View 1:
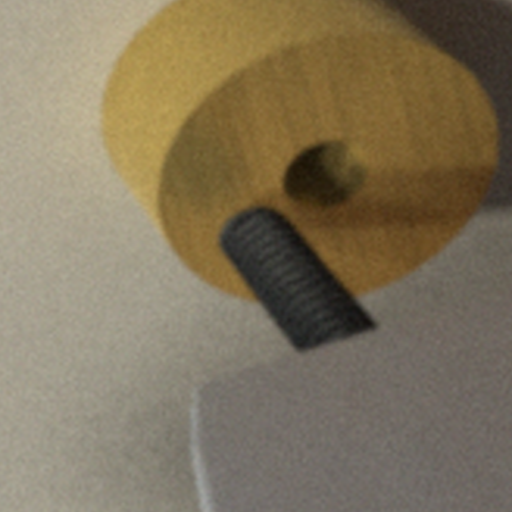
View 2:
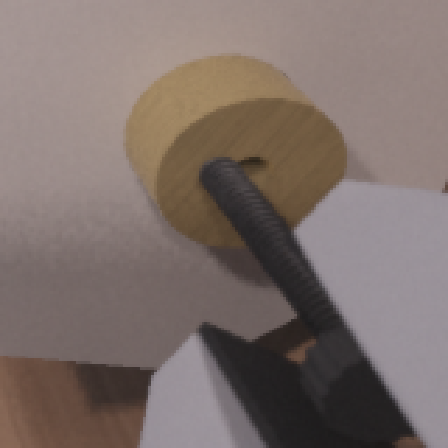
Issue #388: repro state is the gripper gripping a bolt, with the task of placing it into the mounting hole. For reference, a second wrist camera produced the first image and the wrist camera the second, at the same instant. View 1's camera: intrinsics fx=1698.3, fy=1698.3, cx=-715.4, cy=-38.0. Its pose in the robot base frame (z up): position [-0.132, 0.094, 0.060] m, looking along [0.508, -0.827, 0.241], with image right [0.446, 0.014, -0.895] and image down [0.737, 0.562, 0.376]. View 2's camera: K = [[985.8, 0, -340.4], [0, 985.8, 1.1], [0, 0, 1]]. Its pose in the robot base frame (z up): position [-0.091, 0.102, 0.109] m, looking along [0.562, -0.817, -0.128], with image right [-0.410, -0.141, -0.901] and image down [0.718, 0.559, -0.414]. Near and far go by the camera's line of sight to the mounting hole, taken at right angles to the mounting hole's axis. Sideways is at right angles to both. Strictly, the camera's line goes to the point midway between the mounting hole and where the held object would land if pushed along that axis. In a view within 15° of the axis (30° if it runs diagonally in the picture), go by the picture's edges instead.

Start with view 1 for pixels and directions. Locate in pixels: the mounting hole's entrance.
(325, 175)
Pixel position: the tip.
(253, 233)
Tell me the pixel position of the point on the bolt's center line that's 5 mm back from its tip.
(294, 285)
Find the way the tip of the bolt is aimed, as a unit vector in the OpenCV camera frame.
[0.07, -0.42, 0.90]
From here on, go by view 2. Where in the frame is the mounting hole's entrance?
(249, 175)
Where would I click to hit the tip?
(218, 171)
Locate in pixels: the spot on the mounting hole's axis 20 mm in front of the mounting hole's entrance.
(363, 315)
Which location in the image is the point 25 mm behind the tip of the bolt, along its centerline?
(364, 361)
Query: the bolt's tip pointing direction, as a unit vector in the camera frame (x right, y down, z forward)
[0.07, -0.42, 0.90]
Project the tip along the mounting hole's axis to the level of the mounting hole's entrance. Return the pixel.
(206, 156)
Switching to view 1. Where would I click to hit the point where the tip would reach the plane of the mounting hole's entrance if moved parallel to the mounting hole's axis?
(232, 208)
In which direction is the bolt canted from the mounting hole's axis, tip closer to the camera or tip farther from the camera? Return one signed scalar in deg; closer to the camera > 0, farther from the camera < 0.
0.0
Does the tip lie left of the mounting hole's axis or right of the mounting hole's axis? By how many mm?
Left, 5.0 mm
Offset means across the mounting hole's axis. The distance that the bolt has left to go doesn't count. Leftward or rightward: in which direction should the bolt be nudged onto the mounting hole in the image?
Rightward
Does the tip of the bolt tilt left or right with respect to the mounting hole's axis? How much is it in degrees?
0.0°
